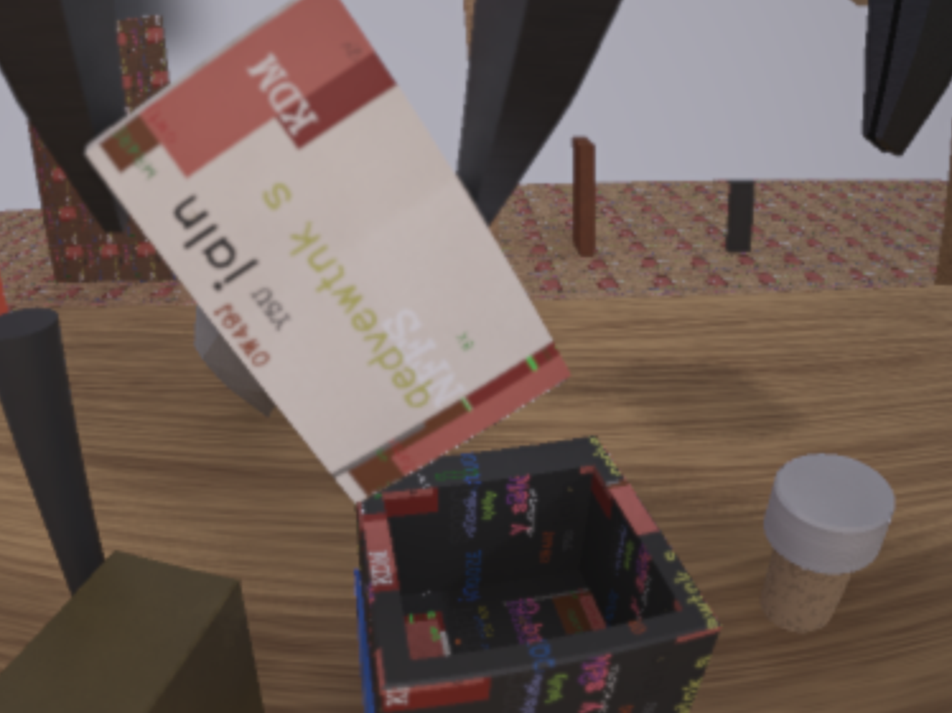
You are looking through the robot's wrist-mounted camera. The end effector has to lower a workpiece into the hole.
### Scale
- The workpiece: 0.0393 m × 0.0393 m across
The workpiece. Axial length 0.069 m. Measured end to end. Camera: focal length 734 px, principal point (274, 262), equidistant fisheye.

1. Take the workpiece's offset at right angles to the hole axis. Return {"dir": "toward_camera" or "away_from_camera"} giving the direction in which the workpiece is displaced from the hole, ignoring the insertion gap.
{"dir": "away_from_camera"}
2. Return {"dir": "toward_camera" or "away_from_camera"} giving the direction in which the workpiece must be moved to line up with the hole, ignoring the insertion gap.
{"dir": "toward_camera"}
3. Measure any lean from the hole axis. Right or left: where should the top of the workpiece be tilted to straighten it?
right
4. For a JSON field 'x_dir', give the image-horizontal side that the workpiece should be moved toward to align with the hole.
right
